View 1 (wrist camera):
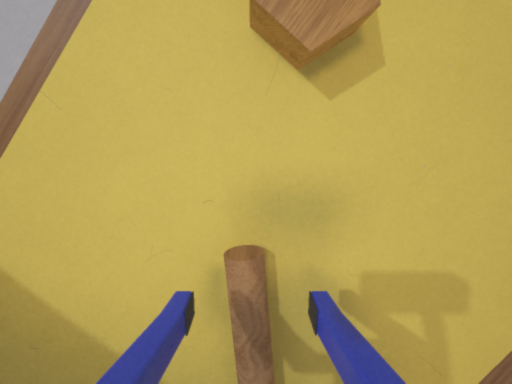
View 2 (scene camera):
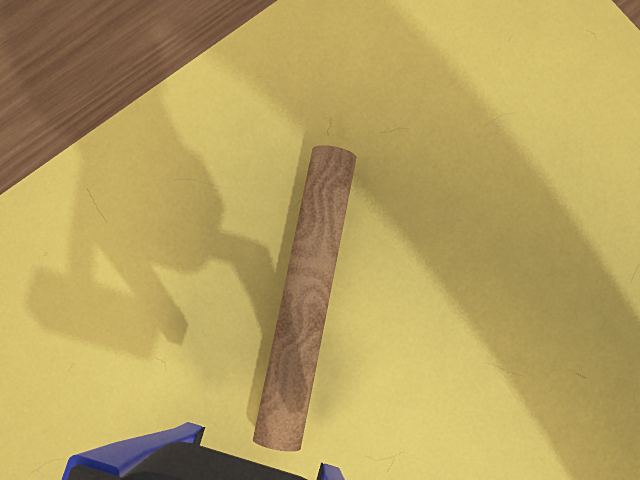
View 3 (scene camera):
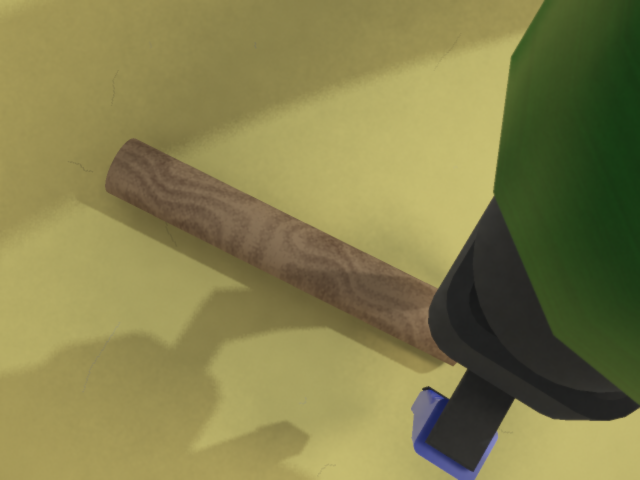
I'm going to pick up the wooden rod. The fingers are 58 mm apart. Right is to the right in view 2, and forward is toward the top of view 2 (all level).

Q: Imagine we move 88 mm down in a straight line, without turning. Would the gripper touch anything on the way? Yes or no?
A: Yes
